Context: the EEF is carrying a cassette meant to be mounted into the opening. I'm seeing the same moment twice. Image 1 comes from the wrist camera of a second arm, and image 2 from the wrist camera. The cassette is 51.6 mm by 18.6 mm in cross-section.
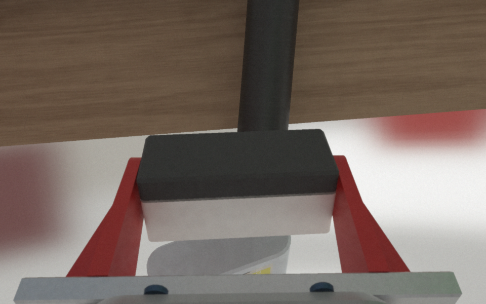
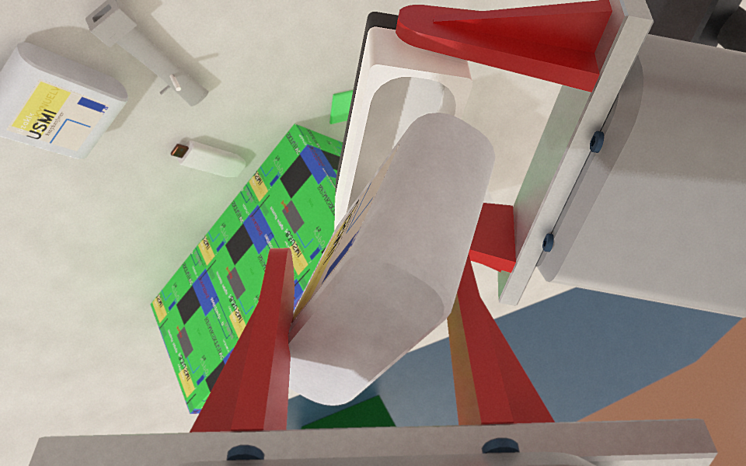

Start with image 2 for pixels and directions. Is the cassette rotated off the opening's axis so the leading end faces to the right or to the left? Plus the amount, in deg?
18.8° right
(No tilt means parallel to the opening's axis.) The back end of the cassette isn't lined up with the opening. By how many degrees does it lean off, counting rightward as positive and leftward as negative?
-18.8°
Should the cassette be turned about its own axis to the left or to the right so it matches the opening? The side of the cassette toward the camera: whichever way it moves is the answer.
left
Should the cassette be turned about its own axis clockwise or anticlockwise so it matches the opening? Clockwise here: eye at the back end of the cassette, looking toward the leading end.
anticlockwise
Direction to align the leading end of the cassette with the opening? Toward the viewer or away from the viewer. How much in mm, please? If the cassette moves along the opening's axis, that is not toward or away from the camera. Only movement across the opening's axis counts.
6.5 mm away
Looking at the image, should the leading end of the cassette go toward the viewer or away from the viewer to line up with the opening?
away
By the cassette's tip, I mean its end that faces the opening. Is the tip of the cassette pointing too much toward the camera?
No
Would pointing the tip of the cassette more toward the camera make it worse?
No
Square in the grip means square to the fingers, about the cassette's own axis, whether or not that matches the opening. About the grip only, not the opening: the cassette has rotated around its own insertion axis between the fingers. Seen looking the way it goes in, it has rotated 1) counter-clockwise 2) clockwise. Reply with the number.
2
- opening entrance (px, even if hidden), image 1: x=238, y=211
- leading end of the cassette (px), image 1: x=219, y=249
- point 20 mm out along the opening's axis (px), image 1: x=239, y=252
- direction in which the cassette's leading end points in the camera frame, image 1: [-0.03, -0.57, -0.82]
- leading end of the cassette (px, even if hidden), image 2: x=407, y=199
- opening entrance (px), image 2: x=396, y=169
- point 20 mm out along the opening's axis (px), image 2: x=400, y=227
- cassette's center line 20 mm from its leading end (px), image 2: x=380, y=263
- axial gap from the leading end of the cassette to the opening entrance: 17.8 mm
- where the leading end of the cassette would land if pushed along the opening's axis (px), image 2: x=403, y=147
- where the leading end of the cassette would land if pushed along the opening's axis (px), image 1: x=217, y=212
